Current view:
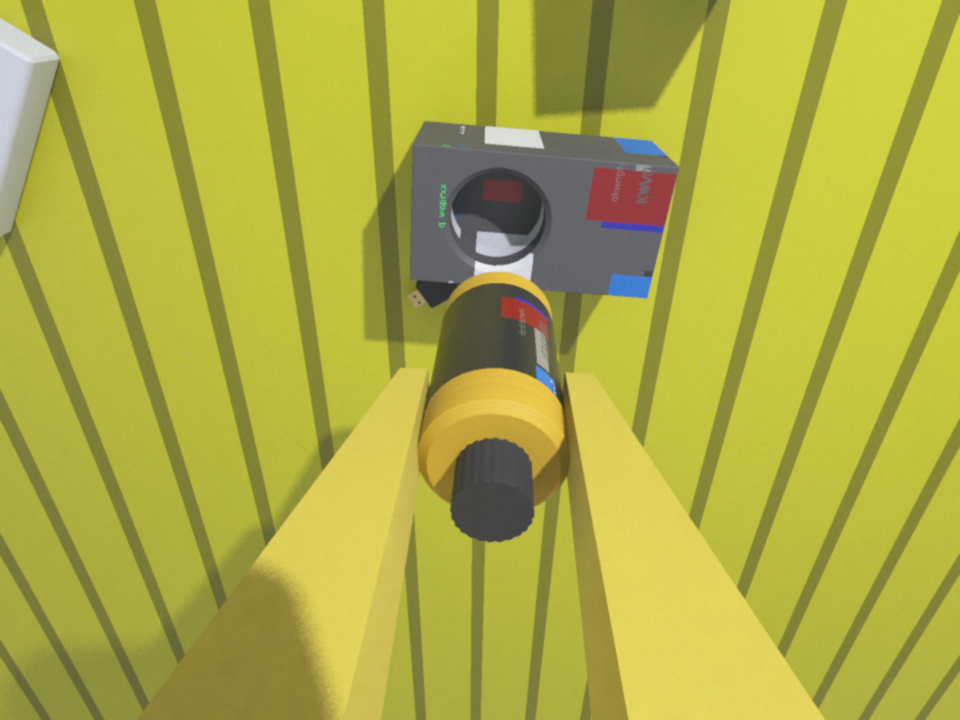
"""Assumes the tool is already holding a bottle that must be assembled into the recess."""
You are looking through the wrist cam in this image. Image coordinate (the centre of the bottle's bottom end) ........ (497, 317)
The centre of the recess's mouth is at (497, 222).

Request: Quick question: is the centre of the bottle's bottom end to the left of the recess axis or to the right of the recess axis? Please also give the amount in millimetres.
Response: left, 1 mm

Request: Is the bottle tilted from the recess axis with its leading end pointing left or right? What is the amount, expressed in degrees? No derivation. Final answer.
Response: right, 1°

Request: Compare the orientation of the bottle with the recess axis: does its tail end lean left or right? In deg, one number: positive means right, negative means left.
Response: -1

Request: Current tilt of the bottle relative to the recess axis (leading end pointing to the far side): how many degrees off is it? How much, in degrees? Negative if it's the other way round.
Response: 0

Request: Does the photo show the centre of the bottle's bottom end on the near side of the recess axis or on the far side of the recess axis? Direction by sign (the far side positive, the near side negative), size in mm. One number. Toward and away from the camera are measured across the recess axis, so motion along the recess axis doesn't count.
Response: +7
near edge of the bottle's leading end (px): (496, 275)
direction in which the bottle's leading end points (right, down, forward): [0.04, -0.53, 0.85]
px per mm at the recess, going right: 2.8
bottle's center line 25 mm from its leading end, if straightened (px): (498, 364)
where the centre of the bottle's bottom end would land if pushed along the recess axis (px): (495, 241)
